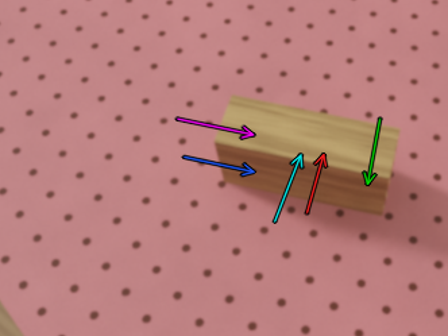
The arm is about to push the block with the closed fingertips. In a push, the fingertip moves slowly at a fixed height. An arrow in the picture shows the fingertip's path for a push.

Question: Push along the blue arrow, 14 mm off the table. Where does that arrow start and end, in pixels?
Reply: From (183, 157) to (253, 171)

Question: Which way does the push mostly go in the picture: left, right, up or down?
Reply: right

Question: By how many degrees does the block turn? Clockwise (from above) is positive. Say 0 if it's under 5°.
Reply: -12
